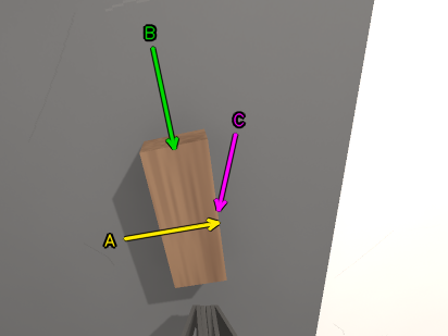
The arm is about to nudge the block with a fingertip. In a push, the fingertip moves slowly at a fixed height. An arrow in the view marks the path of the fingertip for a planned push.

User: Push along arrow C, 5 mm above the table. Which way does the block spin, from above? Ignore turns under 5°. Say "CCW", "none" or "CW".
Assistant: none
